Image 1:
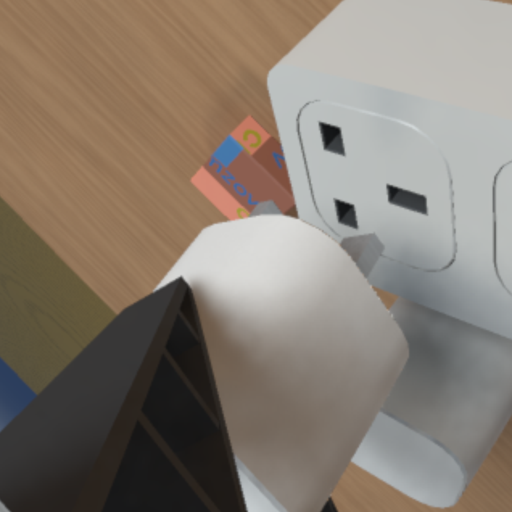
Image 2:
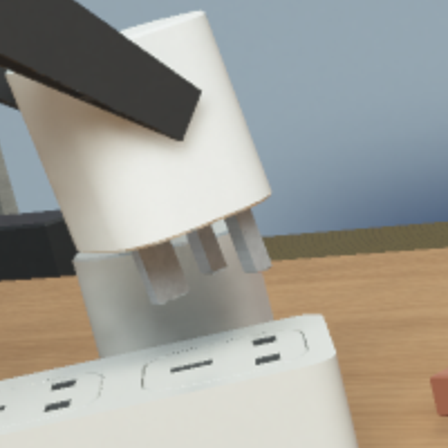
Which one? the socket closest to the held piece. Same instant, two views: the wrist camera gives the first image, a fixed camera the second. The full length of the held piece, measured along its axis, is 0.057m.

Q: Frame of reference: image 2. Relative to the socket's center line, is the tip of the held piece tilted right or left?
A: Right
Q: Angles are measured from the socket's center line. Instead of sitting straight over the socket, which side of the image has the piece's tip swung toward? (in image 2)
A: Right
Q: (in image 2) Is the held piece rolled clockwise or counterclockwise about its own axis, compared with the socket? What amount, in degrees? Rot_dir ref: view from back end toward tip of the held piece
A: Counterclockwise, 27°
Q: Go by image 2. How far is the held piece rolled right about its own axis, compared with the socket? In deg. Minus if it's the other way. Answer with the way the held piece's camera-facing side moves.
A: 27
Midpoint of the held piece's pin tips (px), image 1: [337, 245]
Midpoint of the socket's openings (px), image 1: [376, 189]
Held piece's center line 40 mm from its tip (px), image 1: [234, 398]
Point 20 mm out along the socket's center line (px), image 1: [325, 252]
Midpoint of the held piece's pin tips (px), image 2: [200, 286]
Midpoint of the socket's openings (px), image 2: [224, 358]
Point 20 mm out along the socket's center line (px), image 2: [202, 273]
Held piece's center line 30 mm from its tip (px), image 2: [150, 159]
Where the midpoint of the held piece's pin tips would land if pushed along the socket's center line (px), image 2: [219, 360]
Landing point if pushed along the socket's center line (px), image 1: [381, 191]
